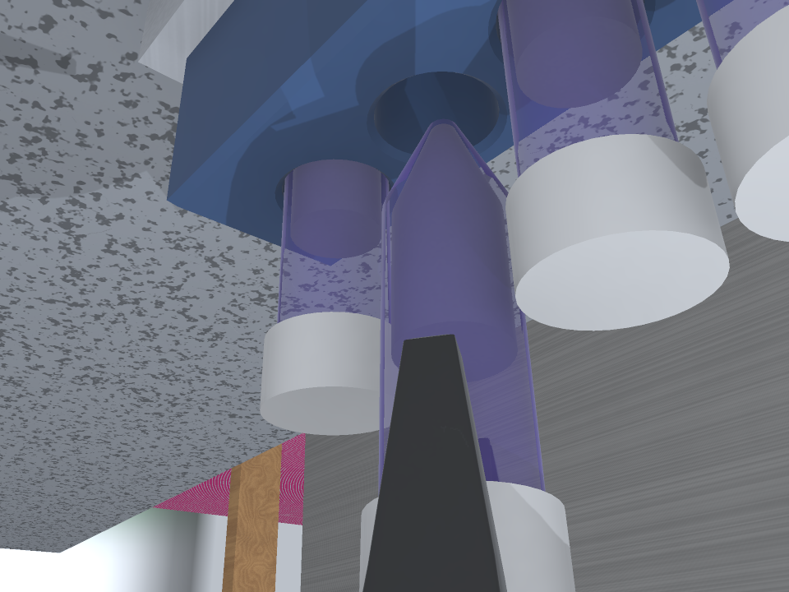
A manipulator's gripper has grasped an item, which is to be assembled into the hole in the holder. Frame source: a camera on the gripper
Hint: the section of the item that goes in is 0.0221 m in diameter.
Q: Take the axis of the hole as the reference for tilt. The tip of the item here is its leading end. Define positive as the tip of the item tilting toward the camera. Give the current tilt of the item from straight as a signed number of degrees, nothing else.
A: -6

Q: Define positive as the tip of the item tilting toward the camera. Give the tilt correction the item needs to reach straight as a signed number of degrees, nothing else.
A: 6

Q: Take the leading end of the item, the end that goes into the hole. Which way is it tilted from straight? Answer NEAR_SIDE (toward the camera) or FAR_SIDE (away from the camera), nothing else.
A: FAR_SIDE

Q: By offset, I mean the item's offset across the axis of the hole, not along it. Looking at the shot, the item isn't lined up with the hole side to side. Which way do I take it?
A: Left

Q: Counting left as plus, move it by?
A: 1.0 mm
